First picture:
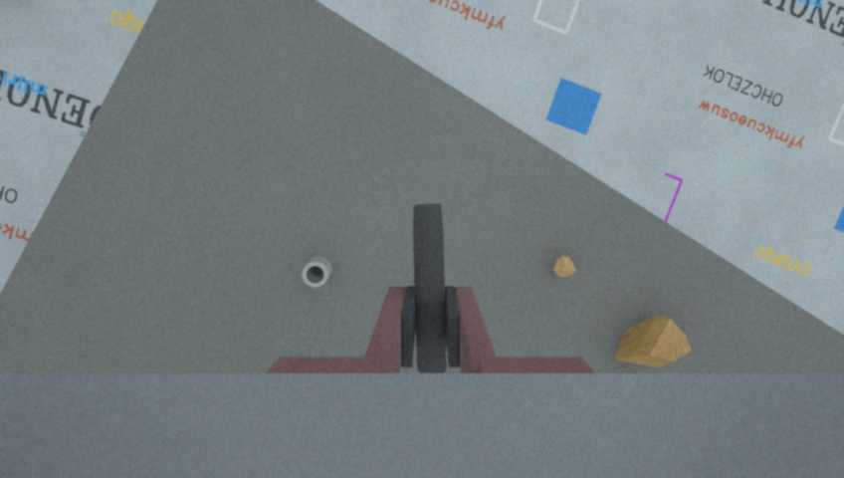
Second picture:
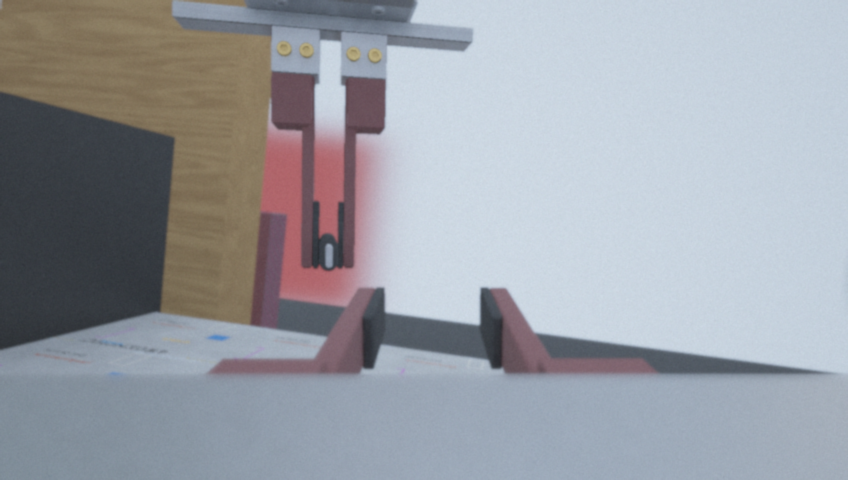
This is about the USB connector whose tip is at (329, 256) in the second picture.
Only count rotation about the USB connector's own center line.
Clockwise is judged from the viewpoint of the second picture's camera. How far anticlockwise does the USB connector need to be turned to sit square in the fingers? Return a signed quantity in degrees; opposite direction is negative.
0
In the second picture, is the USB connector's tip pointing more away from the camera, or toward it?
Toward
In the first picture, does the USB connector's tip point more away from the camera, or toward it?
Away
